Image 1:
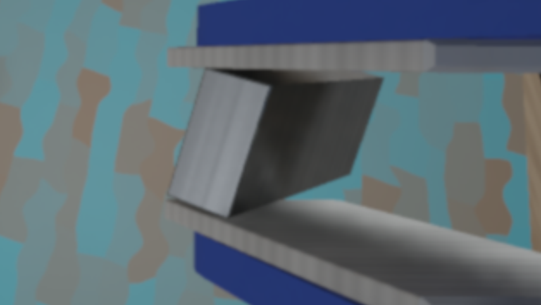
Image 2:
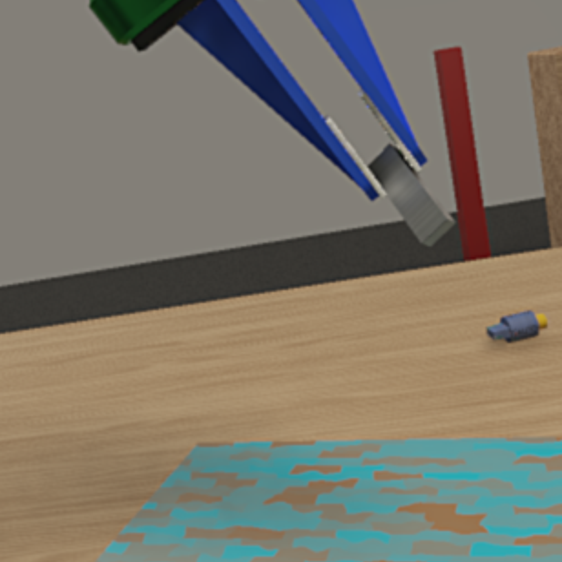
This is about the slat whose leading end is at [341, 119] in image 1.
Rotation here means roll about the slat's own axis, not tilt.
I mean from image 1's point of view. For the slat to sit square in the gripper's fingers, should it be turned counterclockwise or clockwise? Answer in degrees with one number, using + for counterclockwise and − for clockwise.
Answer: 15
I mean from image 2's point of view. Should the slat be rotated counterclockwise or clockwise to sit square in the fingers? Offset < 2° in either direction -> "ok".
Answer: Clockwise
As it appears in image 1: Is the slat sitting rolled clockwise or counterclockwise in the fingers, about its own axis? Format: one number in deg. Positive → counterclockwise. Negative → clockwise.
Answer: -15
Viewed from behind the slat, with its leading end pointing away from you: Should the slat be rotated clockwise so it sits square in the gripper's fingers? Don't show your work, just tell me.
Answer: No
